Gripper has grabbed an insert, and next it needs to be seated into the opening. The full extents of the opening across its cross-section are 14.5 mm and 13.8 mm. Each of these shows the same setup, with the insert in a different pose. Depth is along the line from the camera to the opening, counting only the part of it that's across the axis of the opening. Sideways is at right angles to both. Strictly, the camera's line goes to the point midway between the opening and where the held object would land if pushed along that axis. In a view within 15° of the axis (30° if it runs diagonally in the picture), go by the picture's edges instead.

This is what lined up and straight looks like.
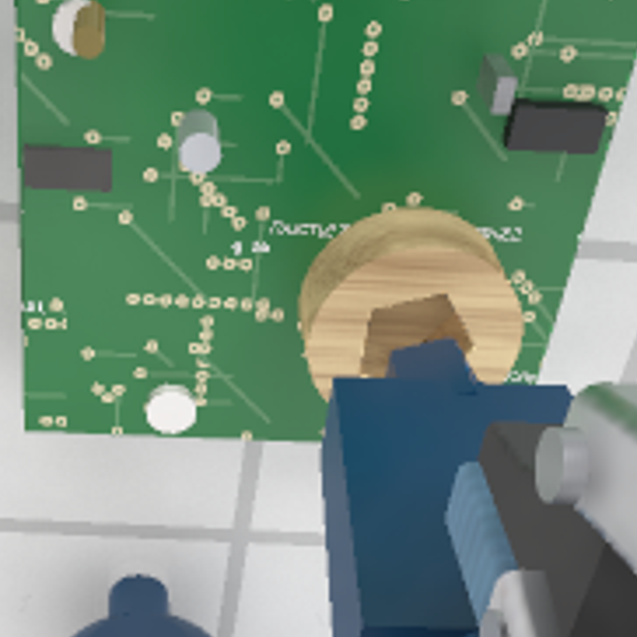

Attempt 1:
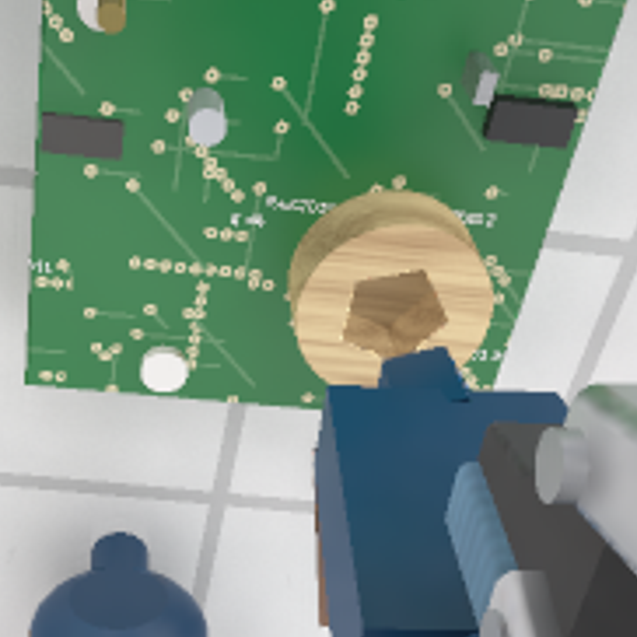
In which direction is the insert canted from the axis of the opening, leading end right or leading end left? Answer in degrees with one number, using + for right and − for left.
-1

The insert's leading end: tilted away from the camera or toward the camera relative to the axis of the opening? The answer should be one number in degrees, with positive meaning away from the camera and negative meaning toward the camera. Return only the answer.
+1

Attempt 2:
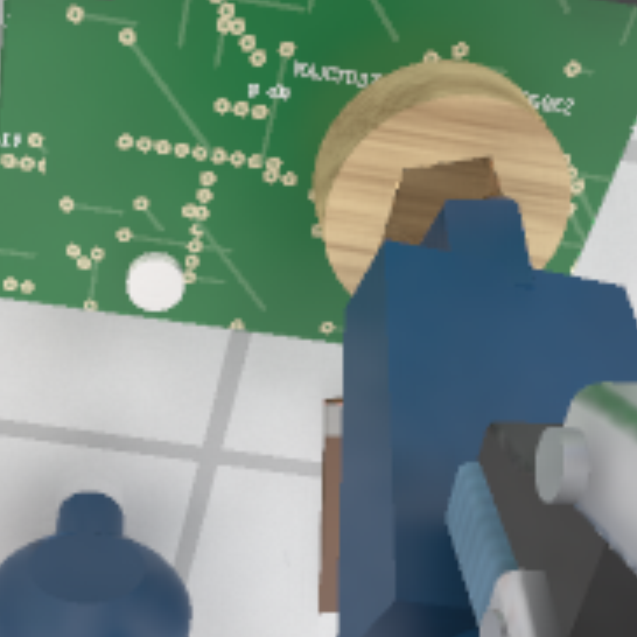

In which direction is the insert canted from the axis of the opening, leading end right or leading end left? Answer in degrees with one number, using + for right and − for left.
+12

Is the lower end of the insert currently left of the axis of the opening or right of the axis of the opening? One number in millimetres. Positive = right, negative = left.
+1.8

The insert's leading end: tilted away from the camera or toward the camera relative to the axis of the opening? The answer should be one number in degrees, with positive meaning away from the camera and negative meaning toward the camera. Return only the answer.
-16

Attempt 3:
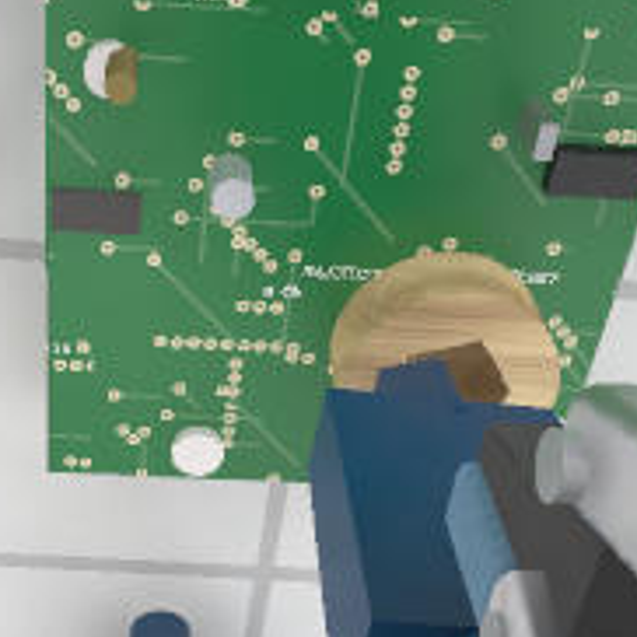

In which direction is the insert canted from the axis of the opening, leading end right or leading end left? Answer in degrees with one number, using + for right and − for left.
-3

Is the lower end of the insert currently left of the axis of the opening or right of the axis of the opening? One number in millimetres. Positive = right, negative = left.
-4.5

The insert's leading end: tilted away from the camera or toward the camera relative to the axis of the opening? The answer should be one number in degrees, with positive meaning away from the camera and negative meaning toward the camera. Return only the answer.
+2

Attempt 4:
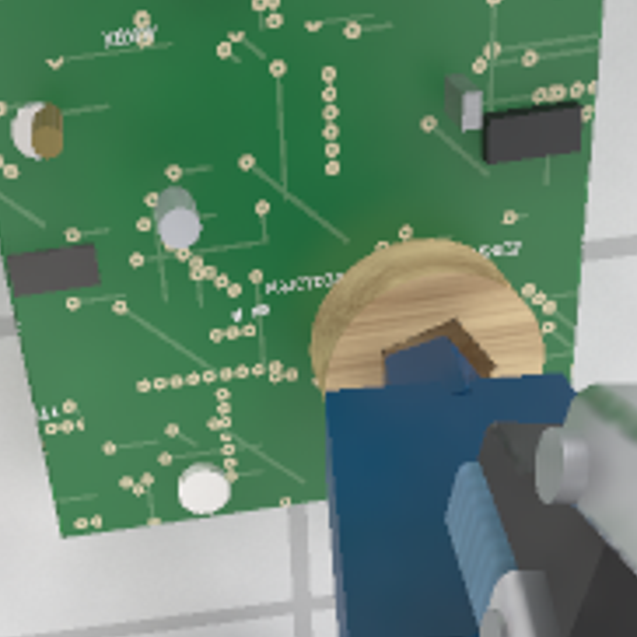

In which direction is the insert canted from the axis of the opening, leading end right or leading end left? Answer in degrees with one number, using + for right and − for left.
+6

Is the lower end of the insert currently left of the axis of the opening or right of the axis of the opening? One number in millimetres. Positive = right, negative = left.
-0.9

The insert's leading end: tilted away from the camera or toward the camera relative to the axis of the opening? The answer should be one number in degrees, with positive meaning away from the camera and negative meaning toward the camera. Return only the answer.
-3

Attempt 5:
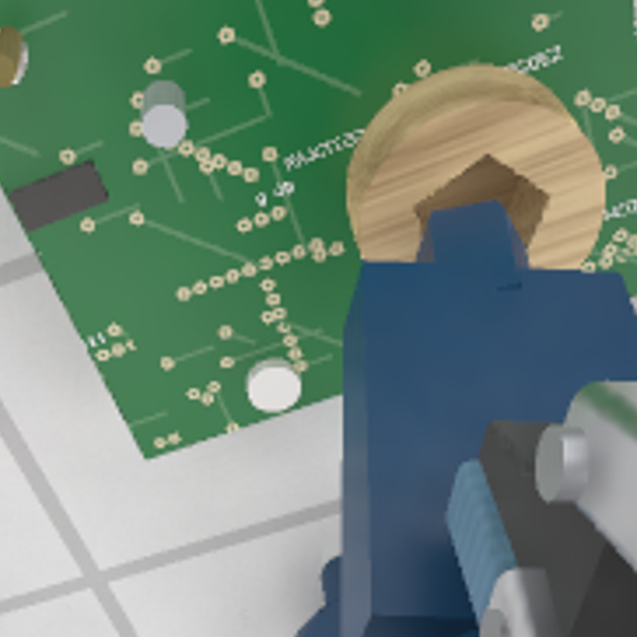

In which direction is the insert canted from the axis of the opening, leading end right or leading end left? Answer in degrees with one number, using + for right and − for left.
+10

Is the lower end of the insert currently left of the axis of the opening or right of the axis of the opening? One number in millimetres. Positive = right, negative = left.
-2.0

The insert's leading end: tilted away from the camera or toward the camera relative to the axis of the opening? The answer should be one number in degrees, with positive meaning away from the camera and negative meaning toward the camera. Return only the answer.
-16

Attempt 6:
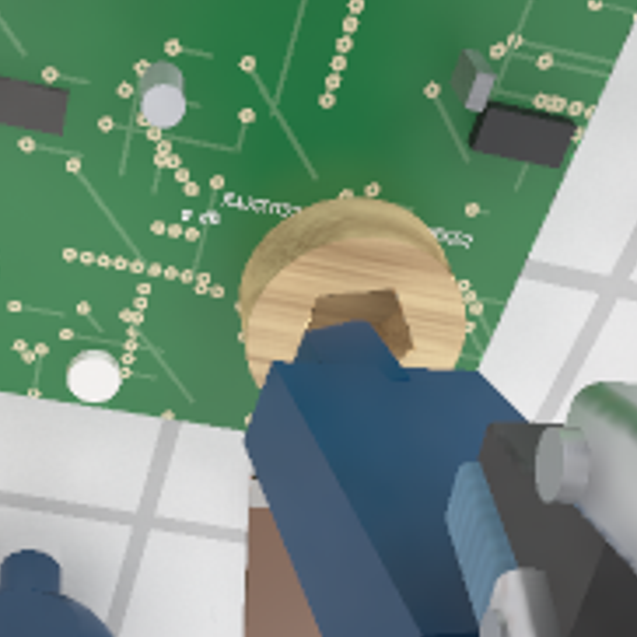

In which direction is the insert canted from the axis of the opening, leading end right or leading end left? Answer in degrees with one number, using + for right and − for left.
-13

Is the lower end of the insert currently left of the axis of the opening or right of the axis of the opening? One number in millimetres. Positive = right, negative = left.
-3.6

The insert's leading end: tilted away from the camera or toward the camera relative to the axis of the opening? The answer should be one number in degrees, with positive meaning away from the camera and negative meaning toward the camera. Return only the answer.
-8

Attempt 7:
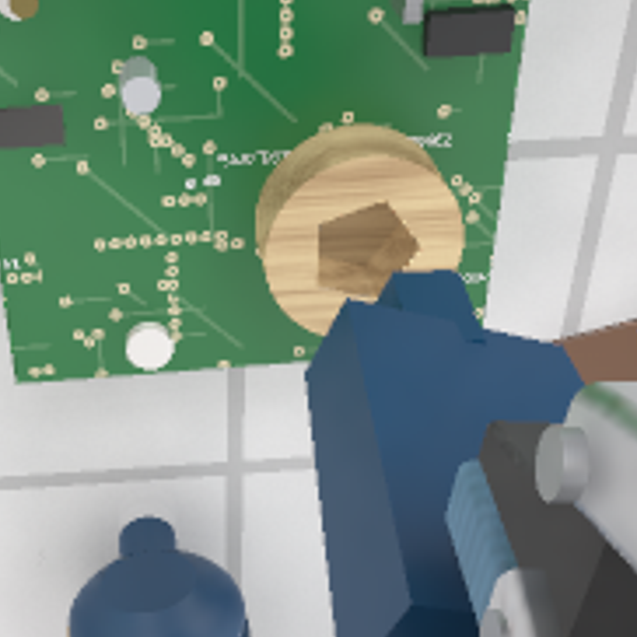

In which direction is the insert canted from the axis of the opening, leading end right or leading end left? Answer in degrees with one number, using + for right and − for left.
+4

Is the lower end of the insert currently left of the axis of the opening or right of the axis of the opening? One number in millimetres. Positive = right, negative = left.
+3.0

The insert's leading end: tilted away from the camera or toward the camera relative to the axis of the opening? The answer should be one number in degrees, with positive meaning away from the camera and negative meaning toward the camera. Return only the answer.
-9
